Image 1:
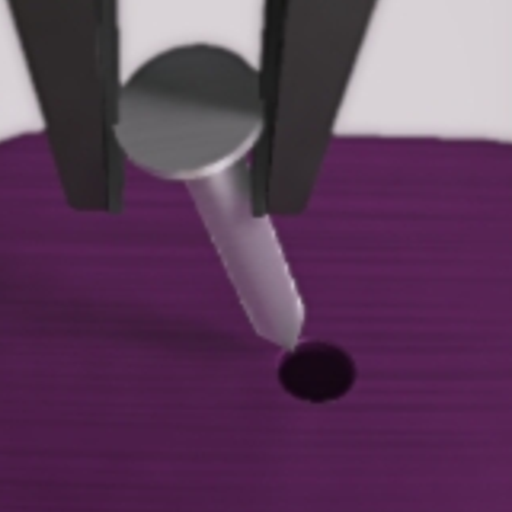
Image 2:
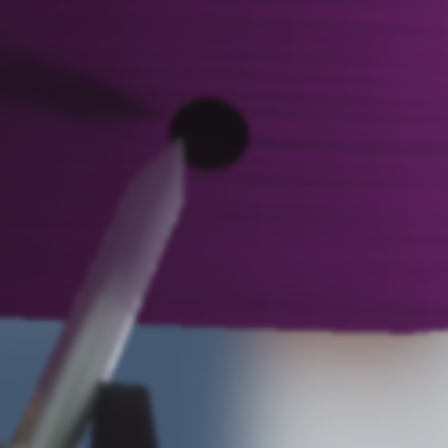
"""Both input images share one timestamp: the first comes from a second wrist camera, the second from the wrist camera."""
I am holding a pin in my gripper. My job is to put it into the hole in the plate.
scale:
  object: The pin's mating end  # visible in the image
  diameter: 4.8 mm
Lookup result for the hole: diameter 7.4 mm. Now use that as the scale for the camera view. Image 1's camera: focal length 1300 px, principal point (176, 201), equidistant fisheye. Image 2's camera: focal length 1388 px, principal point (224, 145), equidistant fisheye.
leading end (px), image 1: (290, 347)
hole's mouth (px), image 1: (315, 369)
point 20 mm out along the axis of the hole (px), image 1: (336, 231)
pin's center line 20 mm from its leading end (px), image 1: (250, 251)
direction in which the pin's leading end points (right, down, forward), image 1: [0.24, 0.49, 0.84]
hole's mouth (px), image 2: (207, 135)
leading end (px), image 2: (179, 142)
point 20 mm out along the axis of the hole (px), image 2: (206, 247)
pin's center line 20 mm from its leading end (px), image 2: (111, 294)
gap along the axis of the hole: 2.8 mm
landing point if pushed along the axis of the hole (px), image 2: (179, 128)
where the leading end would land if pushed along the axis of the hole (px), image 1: (288, 364)

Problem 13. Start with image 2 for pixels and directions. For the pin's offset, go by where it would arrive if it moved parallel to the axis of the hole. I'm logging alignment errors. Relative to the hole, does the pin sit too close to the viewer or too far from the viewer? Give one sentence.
It sits too close to the viewer.

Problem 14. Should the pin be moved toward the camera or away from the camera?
away from the camera

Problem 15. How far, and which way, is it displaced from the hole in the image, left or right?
2.6 mm left

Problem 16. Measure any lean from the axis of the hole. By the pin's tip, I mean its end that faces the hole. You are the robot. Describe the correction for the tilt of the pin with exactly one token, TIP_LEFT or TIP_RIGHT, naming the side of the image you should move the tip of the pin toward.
TIP_LEFT

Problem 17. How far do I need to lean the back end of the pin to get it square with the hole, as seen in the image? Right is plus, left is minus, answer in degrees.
15°

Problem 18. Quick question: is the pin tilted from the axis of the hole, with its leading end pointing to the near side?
yes

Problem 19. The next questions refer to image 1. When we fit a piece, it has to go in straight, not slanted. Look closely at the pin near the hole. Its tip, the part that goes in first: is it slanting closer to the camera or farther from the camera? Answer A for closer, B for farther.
B

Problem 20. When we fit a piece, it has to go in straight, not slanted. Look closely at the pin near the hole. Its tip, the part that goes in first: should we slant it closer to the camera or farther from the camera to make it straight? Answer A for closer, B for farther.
A
